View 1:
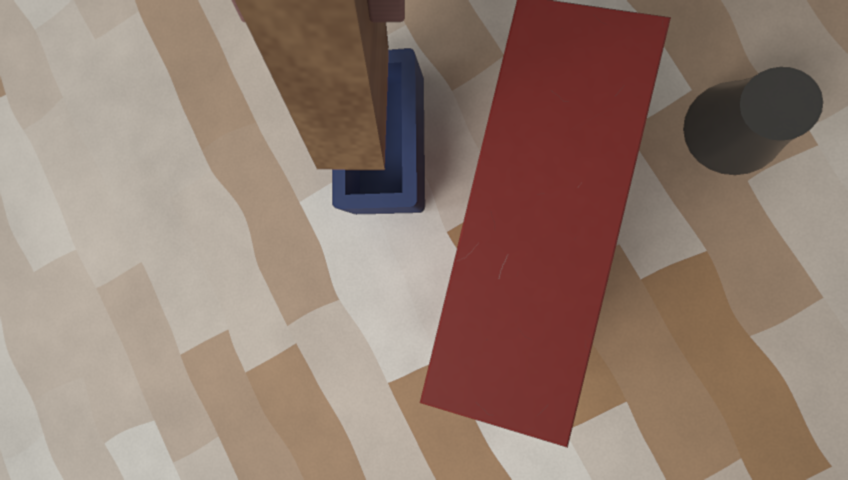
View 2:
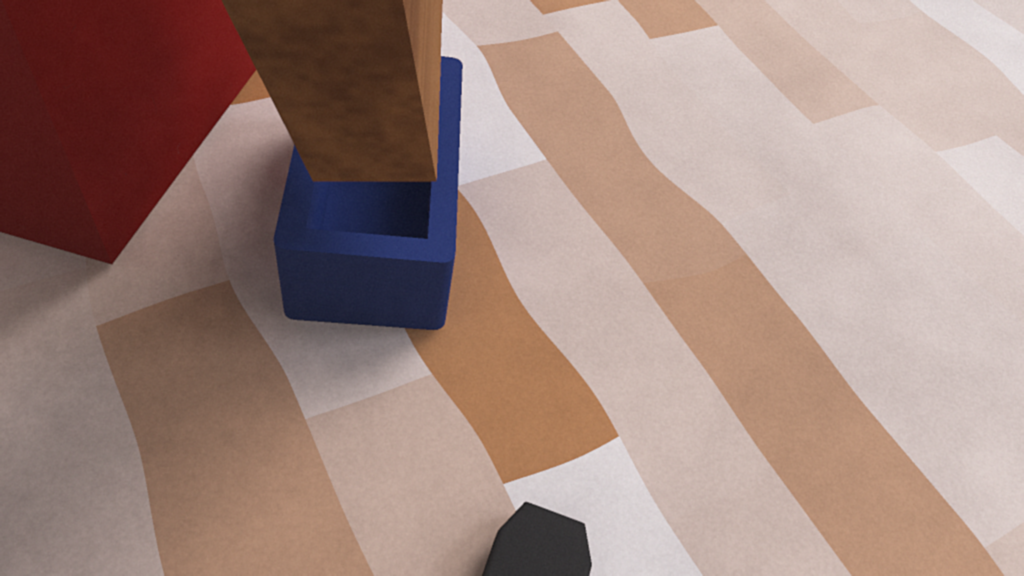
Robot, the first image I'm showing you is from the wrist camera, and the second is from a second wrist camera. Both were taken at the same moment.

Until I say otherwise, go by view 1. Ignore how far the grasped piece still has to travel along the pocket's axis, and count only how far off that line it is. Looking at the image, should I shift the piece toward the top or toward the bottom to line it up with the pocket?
Shift it toward the bottom of the image.
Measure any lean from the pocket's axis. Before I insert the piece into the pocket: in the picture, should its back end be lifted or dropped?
Dropped
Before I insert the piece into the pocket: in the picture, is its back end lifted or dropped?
Lifted
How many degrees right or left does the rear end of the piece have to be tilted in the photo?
8.2° left.
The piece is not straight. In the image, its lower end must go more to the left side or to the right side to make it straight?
right
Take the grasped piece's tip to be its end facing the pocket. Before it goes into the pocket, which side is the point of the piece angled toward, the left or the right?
It's angled toward the left.
